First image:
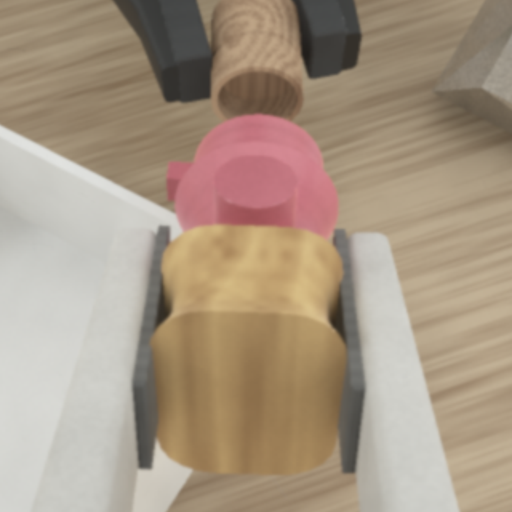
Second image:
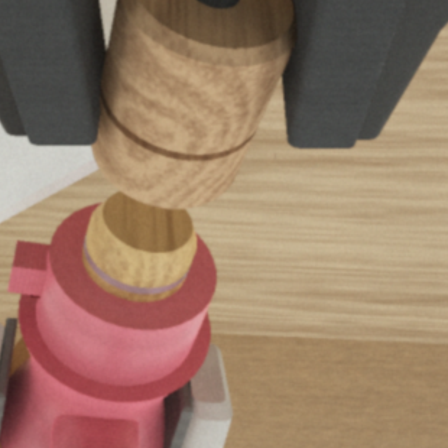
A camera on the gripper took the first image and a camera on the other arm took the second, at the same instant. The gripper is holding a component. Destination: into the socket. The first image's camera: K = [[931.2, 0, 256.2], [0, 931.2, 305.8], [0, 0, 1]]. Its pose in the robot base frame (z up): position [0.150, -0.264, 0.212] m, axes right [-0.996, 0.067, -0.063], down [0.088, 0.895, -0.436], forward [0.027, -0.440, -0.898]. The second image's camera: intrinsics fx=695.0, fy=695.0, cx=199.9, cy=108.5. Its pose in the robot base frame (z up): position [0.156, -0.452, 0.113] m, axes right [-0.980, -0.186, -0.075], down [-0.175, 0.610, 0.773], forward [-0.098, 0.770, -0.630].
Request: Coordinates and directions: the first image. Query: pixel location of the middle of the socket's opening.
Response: (257, 100)

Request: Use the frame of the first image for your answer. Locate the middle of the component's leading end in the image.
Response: (259, 144)

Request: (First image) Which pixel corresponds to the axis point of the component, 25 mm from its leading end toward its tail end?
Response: (255, 230)

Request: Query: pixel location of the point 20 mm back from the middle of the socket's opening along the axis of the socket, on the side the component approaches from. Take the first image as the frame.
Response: (259, 179)

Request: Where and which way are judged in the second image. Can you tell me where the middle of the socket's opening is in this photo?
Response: (166, 145)

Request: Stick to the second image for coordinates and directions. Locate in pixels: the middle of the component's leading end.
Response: (148, 218)

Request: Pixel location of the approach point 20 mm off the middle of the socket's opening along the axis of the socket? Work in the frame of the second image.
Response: (138, 233)

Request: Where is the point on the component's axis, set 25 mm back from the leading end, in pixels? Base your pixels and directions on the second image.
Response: (109, 337)

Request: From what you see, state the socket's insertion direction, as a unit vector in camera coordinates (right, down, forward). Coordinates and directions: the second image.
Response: [0.23, -0.67, -0.71]

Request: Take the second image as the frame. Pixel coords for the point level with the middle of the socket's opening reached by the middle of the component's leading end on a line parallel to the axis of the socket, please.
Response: (167, 158)

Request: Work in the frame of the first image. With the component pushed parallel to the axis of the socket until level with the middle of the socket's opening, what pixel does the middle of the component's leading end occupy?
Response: (258, 93)

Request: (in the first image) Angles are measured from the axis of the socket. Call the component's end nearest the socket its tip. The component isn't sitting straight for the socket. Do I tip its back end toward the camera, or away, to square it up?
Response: Away

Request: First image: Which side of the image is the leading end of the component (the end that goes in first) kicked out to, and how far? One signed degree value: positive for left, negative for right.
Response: -3°

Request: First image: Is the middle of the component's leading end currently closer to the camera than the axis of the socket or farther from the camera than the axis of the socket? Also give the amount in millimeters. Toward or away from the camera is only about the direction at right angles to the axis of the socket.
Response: 2.0 mm closer

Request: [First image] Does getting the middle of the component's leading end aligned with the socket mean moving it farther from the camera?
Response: yes
